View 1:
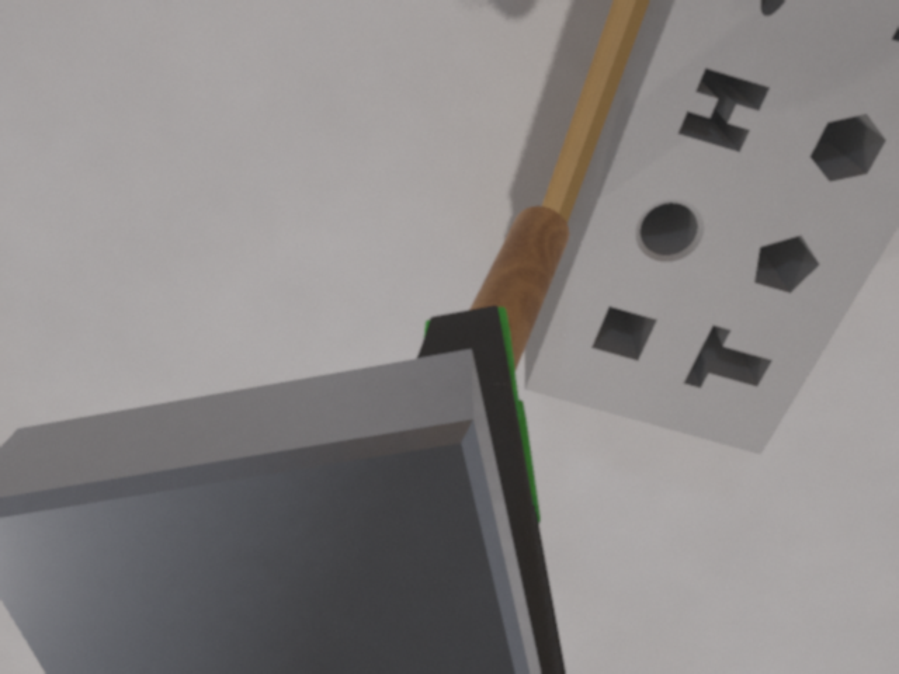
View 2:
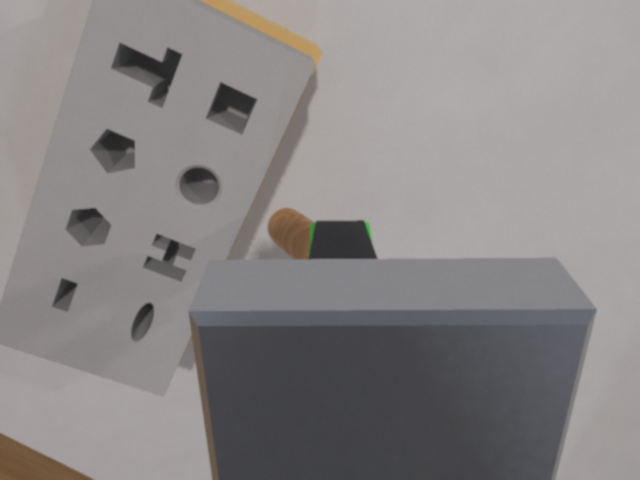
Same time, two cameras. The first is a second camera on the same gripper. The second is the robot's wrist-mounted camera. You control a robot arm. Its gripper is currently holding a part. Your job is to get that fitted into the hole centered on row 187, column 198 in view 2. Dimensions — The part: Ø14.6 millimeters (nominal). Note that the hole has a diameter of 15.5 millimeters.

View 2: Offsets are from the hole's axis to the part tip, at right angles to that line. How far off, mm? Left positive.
-35.3 mm
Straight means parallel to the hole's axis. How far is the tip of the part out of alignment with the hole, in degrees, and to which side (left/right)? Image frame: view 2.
13.6 degrees, left
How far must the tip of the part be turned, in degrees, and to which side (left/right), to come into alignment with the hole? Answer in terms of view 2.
13.6 degrees, right
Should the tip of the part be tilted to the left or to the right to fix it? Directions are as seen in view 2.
The tip should be tilted to the right.
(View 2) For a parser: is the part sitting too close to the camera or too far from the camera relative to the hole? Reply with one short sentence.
It is too far from the camera.
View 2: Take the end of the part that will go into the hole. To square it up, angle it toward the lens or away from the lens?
Toward the lens
